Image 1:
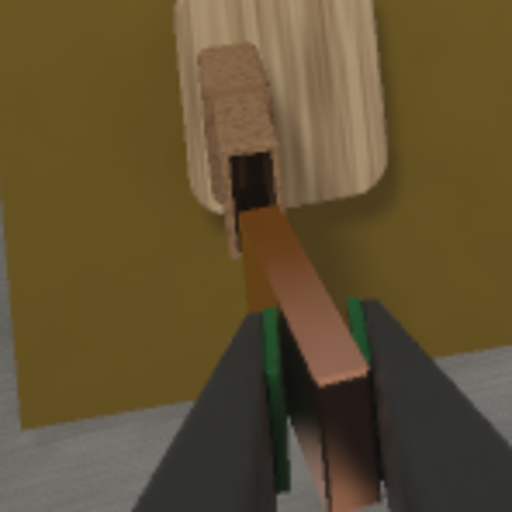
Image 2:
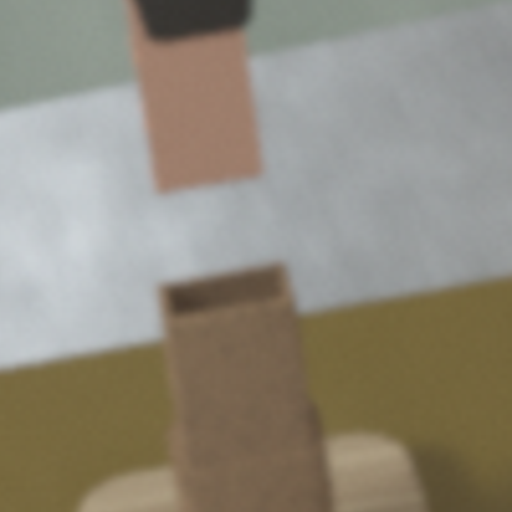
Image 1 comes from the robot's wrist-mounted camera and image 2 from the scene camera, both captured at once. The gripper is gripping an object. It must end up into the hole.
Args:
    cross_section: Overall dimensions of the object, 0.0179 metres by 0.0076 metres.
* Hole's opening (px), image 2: [225, 291]
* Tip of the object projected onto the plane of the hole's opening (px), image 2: [225, 294]
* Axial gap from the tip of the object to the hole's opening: 25 mm
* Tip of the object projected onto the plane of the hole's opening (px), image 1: [250, 201]
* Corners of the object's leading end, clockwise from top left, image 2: [155, 176], [255, 158], [260, 176], [160, 194]
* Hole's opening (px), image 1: [254, 201]
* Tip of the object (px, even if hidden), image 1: [262, 257]

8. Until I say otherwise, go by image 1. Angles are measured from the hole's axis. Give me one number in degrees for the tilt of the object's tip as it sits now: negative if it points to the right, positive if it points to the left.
+6°

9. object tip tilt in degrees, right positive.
-6
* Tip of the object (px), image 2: [208, 176]
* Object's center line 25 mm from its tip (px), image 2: [188, 42]

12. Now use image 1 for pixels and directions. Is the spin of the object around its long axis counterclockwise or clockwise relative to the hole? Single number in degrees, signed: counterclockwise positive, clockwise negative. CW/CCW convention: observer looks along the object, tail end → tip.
0
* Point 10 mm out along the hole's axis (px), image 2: [218, 244]
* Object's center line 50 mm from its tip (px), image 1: [338, 420]
